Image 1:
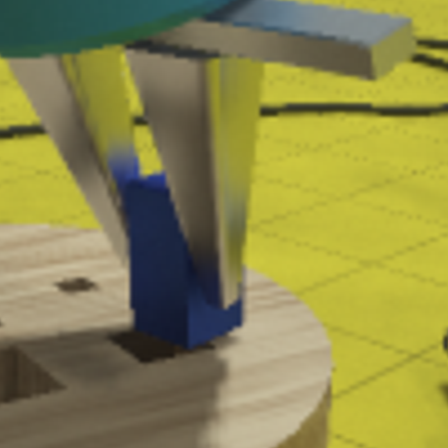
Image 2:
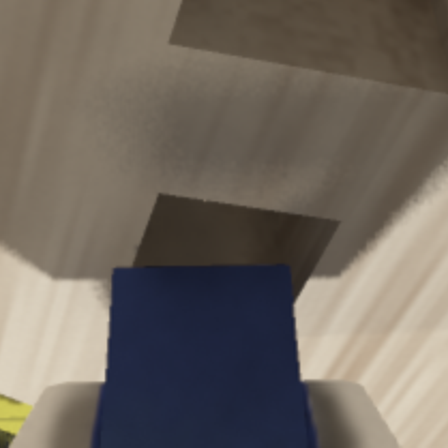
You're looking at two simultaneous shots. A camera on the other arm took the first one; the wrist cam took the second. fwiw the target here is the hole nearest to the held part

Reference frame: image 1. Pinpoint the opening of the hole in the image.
(159, 341)
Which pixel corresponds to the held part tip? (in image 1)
(187, 328)
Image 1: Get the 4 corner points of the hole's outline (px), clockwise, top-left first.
(103, 335), (175, 320), (217, 347), (143, 364)
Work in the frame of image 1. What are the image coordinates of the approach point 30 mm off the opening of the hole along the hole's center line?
(159, 188)
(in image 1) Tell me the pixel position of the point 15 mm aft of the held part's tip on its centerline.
(185, 253)
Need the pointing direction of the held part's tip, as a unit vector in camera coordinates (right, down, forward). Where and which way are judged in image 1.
[0.07, 0.91, 0.40]
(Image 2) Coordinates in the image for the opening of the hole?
(226, 260)
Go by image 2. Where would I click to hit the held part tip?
(201, 313)
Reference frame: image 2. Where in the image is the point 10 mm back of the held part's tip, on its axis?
(203, 423)
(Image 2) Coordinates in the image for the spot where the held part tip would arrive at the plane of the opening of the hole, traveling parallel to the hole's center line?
(201, 294)
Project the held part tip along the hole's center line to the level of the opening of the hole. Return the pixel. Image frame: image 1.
(187, 337)
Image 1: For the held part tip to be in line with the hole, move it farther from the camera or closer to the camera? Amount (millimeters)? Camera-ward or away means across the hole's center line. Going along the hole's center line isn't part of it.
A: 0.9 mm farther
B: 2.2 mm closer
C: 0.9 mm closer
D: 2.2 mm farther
B
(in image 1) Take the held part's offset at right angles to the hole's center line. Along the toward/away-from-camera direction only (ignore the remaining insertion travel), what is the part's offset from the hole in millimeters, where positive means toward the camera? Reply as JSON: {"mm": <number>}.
{"mm": -2.2}
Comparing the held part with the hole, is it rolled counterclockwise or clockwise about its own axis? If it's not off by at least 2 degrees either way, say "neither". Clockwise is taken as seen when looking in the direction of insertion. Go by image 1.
Counterclockwise
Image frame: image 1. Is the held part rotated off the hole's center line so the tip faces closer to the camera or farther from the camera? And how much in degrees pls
Farther, 1 degree
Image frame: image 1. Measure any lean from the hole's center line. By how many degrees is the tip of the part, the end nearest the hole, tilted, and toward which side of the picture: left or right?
2° to the right
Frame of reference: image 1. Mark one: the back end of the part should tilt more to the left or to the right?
right
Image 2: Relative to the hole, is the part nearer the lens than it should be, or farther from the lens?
Farther
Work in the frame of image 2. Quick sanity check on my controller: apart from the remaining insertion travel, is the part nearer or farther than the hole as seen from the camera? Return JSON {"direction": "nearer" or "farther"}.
{"direction": "farther"}
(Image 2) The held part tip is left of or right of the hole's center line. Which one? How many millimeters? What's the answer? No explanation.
Left, 2.3 mm
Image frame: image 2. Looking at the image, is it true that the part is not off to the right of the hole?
Yes
